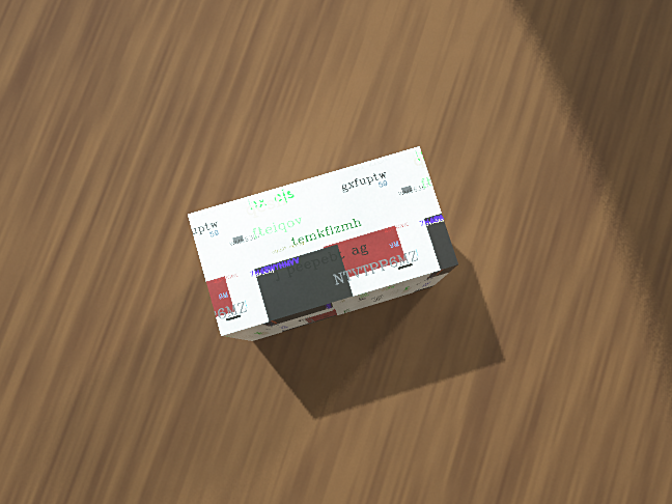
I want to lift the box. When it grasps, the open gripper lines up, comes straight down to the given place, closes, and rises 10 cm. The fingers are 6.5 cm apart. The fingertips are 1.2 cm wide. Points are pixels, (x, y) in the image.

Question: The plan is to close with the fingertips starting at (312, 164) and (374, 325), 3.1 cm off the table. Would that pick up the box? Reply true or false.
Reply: true
